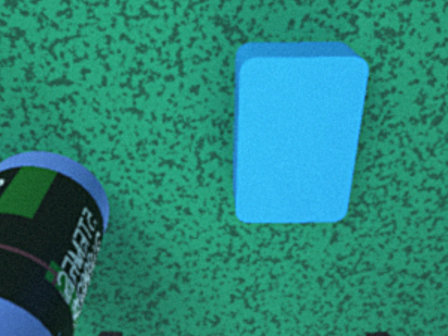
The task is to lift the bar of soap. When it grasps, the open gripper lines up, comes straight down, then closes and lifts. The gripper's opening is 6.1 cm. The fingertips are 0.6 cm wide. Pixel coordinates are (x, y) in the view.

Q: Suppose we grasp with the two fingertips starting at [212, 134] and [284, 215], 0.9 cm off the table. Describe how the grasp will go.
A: It slips out as the fingers close.
